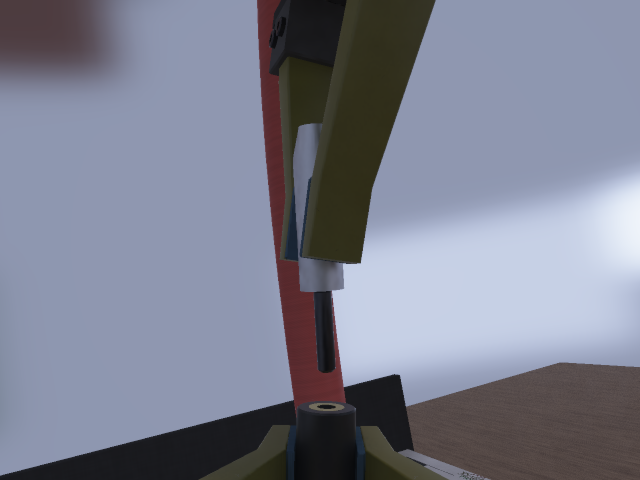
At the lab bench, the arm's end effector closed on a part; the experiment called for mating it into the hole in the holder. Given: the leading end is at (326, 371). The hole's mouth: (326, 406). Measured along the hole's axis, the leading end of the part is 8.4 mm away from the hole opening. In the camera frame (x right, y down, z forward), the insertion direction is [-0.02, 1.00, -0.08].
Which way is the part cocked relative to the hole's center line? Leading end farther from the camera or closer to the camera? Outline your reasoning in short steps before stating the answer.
Leading end at (326, 371)
50 mm back along its center line: (313, 144)
If it were straight, that would be at (331, 147)
The difference has a component of 4.1 px closer to the camera
At about 1.12 px/mm, that's 4.1 / 1.12 = 3.7 mm
Its back end leans asin(3.7 / 50) = 4° that way, so its leading end points farther from the camera
Answer: Farther

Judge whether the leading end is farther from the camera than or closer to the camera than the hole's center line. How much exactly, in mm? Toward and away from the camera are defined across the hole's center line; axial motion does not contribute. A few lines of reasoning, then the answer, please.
Leading end at (326, 371), hole at (326, 406)
Gap along the axis ≈ 8.4 mm
Pushed straight in, it lands at (326, 410)
Its miss has a component of 3.4 px closer to the camera
Scale that way ≈ 1.04 px/mm
Offset = 3.4 / 1.04 = 3.3 mm
Answer: Closer, 3.3 mm

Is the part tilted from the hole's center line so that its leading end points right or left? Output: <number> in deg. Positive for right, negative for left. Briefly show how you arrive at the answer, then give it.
Leading end at (326, 371)
50 mm back along its center line: (313, 144)
If it were straight, that would be at (331, 147)
The difference has a component of 17.4 px left
At about 4.47 px/mm, that's 17.4 / 4.47 = 3.9 mm
Its back end leans asin(3.9 / 50) = 4° that way, so its leading end points right
Answer: 4

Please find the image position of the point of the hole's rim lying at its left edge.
(316, 406)

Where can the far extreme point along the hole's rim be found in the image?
(326, 404)

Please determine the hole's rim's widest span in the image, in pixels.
19 px

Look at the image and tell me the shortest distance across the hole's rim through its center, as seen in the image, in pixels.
4 px

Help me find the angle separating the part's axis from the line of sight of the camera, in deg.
77 deg

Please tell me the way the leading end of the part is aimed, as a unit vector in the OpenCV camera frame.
[0.06, 1.00, -0.01]

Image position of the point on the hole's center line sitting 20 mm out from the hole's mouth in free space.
(328, 317)

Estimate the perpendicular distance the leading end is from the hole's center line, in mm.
3.3 mm
